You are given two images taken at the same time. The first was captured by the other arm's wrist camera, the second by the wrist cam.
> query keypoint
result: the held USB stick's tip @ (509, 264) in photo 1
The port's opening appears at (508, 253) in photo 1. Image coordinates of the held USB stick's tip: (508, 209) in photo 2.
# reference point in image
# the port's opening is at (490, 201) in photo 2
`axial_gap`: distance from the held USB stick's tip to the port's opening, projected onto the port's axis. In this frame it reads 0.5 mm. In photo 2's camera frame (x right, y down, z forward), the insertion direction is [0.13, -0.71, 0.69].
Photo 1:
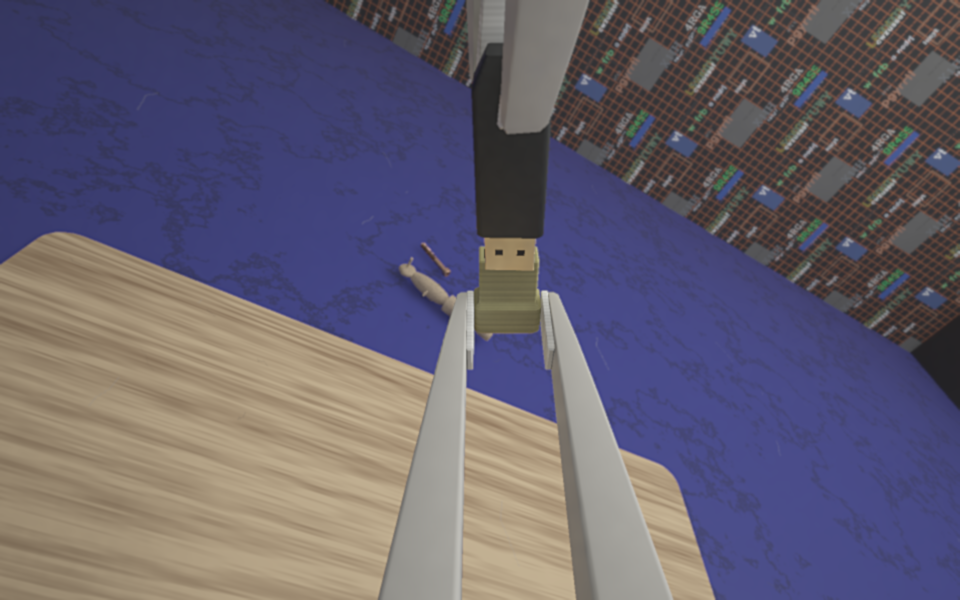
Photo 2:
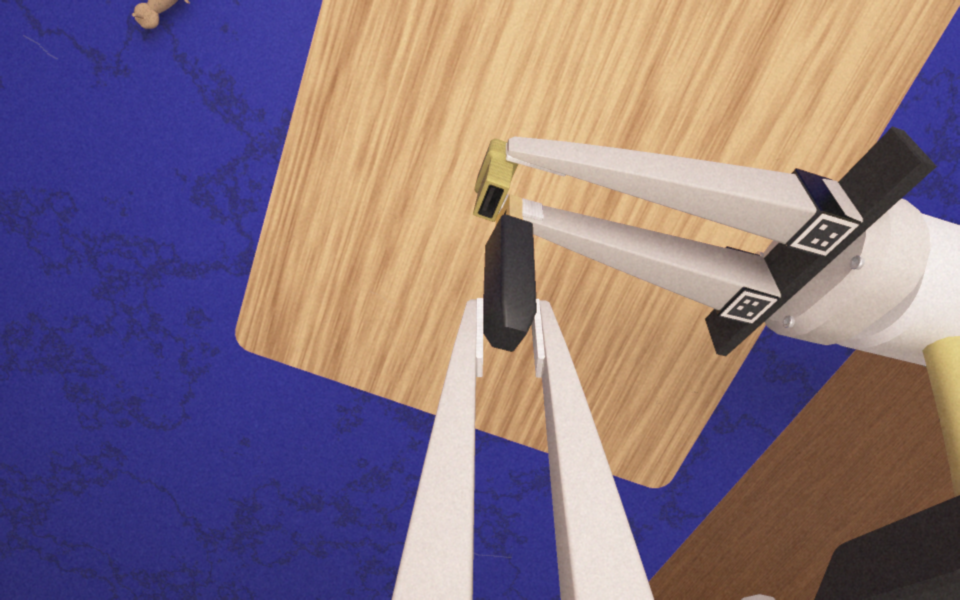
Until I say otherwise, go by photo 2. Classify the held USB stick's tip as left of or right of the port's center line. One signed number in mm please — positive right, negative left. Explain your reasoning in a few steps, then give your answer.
Leading end at (508, 209), port at (490, 201)
Gap along the axis ≈ 0.5 mm
Pushed straight in, it lands at (508, 208)
Its miss has a component of 18.9 px right
Scale that way ≈ 3.1 px/mm
Offset = 18.9 / 3.1 = 6.1 mm
Answer: 6.1

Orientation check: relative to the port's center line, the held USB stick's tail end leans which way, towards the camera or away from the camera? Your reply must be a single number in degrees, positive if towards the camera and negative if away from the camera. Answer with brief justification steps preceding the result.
If it were straight, the held USB stick would be seen about 37° from end-on
It's seen about 40° from end-on
Its tail end leans 40 - 37 = 3° away from the camera, so its leading end points towards the camera
Answer: -3

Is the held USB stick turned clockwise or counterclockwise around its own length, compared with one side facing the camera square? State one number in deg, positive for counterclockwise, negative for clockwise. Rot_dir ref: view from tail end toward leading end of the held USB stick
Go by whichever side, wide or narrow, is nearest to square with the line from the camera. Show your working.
Across its leading end, its midline runs from (502, 207) to (514, 211)
Square to the camera, that would run from (501, 209) to (515, 209)
So it's rolled about 23° clockwise
Answer: -23

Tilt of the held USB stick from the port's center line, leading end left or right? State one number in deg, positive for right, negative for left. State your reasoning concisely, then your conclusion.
Leading end at (508, 209)
50 mm back along its center line: (508, 332)
If it were straight, that would be at (489, 324)
The difference has a component of 20.8 px right
At about 3.81 px/mm, that's 20.8 / 3.81 = 5.5 mm
Its tail end leans asin(5.5 / 50) = 6° that way, so its leading end points left
Answer: -6

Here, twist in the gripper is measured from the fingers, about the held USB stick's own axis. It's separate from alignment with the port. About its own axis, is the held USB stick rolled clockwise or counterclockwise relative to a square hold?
Clockwise

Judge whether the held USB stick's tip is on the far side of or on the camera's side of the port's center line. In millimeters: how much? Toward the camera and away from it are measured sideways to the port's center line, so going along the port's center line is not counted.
Far side, 1.1 mm

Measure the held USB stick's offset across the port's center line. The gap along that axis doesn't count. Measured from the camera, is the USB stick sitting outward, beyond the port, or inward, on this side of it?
Outward

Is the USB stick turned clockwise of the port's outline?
Yes.

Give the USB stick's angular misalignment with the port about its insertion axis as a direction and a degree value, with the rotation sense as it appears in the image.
clockwise 4 deg

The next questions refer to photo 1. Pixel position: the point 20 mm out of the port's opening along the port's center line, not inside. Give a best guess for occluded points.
(511, 182)

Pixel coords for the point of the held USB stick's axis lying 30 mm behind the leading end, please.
(511, 157)

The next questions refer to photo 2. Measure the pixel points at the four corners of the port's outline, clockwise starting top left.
(489, 183), (504, 189), (492, 219), (477, 213)

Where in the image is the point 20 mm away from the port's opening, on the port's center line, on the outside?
(482, 241)

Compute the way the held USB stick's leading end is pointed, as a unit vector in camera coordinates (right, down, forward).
[0.03, -0.76, 0.65]

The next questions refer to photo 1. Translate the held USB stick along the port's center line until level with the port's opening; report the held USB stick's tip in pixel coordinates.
(509, 266)
